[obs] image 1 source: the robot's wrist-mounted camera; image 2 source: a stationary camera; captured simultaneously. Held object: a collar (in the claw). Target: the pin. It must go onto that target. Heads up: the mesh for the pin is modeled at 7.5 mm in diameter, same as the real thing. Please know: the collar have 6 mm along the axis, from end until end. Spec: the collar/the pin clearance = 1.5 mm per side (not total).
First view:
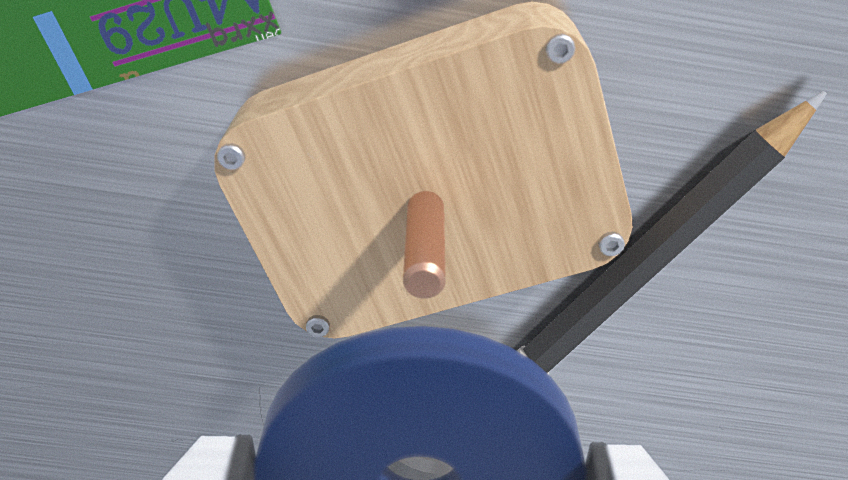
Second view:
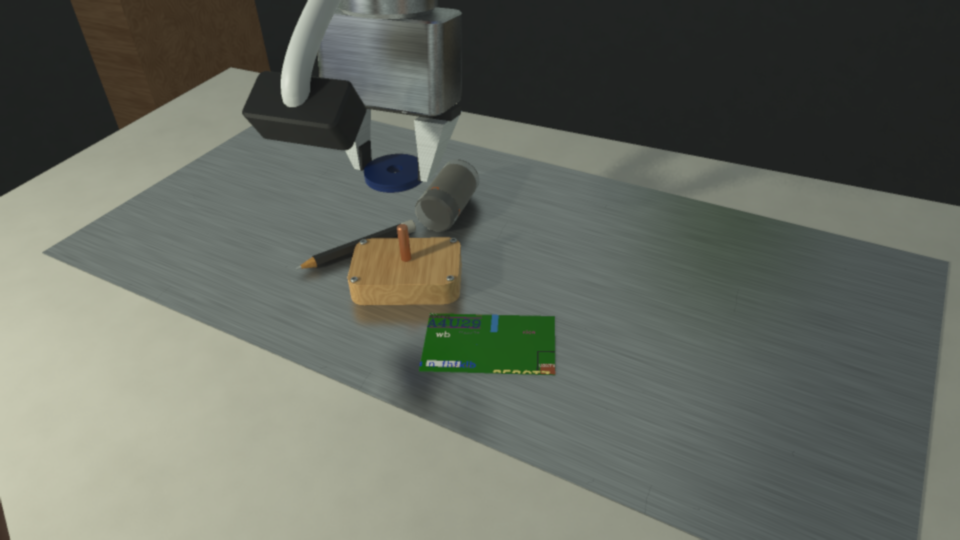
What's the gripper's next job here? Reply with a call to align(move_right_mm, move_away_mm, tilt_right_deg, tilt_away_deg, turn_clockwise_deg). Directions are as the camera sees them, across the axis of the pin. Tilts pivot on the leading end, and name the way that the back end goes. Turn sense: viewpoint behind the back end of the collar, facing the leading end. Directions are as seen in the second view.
align(0.4, 0.6, 0, 0, 0)
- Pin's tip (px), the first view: (424, 283)
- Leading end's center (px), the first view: (420, 451)
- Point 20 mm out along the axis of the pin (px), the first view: (422, 357)
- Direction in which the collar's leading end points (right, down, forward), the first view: [0.01, -0.50, 0.86]
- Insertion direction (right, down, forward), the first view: [0.01, -0.50, 0.86]
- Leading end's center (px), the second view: (395, 176)
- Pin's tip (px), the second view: (402, 226)
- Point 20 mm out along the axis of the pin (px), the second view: (399, 201)
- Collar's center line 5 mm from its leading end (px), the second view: (394, 170)
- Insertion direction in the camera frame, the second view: [0.04, 0.78, 0.62]
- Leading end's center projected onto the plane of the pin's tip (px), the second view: (401, 226)
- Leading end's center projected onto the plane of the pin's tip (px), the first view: (424, 280)
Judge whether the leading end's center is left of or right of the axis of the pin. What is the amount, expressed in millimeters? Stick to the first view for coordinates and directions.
0.0 mm
